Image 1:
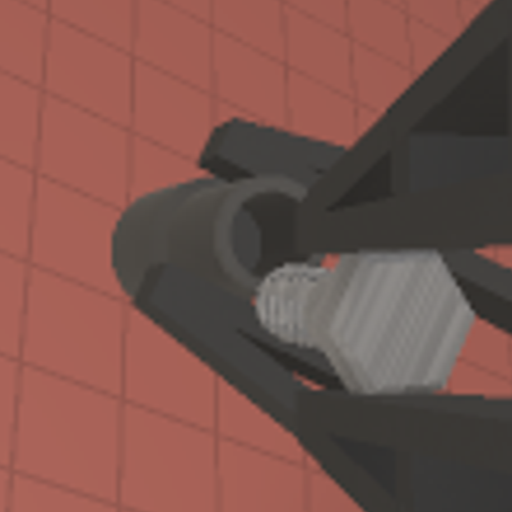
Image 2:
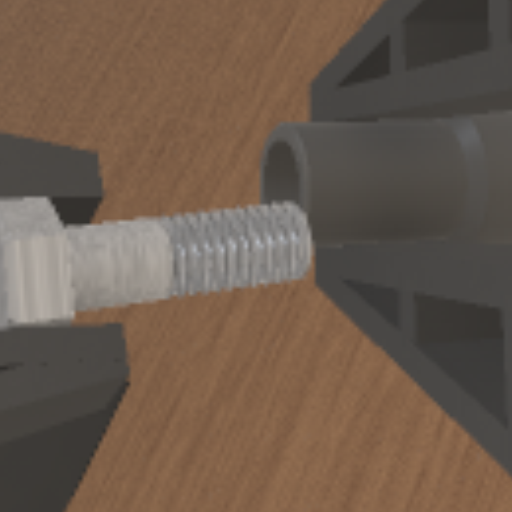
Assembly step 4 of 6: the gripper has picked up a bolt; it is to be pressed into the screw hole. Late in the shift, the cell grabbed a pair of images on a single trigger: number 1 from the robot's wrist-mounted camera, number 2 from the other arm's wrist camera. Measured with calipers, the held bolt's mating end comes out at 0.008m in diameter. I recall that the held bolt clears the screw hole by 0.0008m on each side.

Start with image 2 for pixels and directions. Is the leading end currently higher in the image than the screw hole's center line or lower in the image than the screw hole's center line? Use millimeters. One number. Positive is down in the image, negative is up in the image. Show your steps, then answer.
Leading end at (296, 240), screw hole at (281, 185)
Gap along the axis ≈ 0.4 mm
Pushed straight in, it lands at (300, 240)
Its miss has a component of 55.7 px down in the image
Scale that way ≈ 9.93 px/mm
Offset = 55.7 / 9.93 = 5.6 mm
Answer: +5.6

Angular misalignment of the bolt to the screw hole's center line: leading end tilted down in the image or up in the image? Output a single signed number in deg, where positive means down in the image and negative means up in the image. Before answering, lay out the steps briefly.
Leading end at (296, 240)
20 mm back along its center line: (103, 265)
If it were straight, that would be at (100, 250)
The difference has a component of 15.1 px down in the image
At about 10.8 px/mm, that's 15.1 / 10.8 = 1.4 mm
Its rear end leans asin(1.4 / 20) = 4° that way, so its leading end points up in the image
Answer: -4

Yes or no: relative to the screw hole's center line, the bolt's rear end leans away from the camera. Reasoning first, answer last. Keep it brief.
Leading end at (296, 240)
20 mm back along its center line: (103, 265)
If it were straight, that would be at (100, 250)
The difference has a component of 1.5 px towards the camera
At about 2.86 px/mm, that's 1.5 / 2.86 = 0.5 mm
Its rear end leans asin(0.5 / 20) = 1° that way, so its leading end points away from the camera
Answer: no

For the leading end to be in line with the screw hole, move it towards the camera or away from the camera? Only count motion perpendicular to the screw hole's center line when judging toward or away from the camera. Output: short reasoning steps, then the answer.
Image 2: leading end at (296, 240), screw hole at (281, 185)
Image 1: leading end at (289, 302), screw hole at (272, 236)
Let g be the gap along the axis, d the offset away from image 2's camera, and s the offset downward in image 2
s ≈ 5.6 mm
In image 2 it looks -1.4 mm out along the axis: 0.92 g + 0.38 d - 0.01 s = -1.4
In image 1 it looks 0.8 mm out along the axis: 0.34 g - 0.79 d - 0.51 s = 0.8
Solving: g = 0.4 mm, d = -4.5 mm
Answer: away
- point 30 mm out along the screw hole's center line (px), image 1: (385, 219)
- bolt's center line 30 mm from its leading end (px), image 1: (404, 323)
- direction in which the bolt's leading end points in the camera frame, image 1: [-0.34, 0.03, 0.94]
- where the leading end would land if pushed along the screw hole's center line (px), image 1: (288, 302)

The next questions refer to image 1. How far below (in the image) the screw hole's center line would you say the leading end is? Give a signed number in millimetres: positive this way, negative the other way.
+7.1

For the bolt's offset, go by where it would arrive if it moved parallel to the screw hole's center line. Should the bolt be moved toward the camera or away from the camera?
toward the camera
